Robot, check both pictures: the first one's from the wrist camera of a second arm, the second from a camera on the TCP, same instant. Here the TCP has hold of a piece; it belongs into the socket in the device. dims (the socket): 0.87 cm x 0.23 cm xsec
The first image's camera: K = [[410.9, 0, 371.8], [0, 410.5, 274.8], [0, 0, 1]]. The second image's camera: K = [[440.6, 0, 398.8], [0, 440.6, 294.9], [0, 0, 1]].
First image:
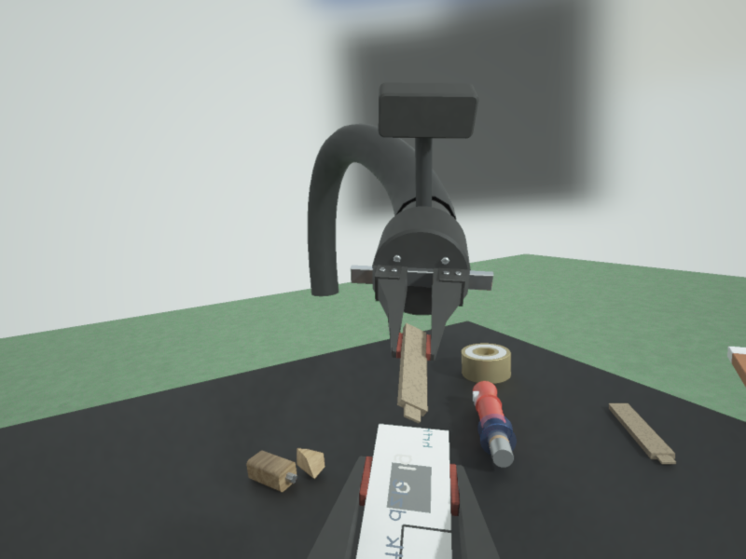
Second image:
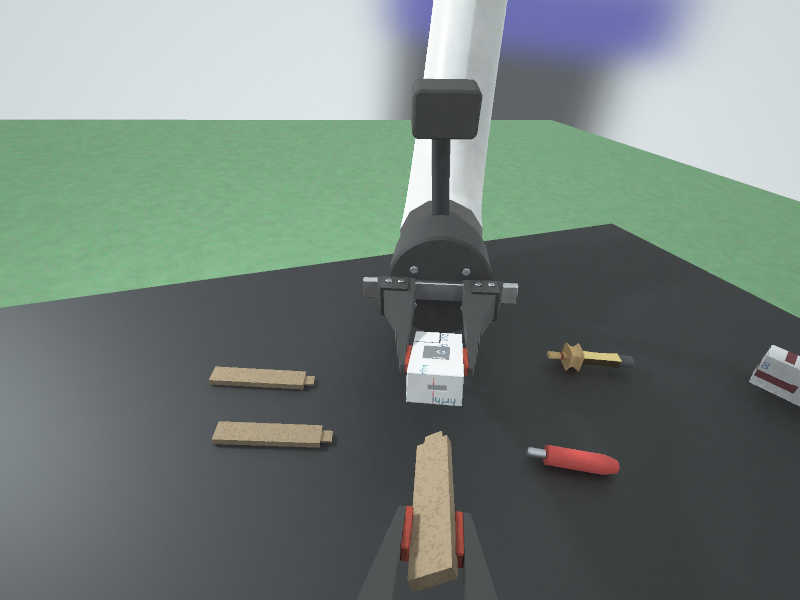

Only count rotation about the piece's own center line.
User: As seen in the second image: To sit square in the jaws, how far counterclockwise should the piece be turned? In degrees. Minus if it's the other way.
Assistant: -27.4
